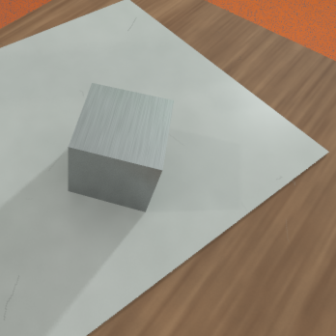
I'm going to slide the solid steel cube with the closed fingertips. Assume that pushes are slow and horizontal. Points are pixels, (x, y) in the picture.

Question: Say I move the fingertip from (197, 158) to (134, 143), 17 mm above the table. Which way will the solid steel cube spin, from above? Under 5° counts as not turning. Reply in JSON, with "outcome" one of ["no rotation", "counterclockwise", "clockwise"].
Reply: {"outcome": "counterclockwise"}
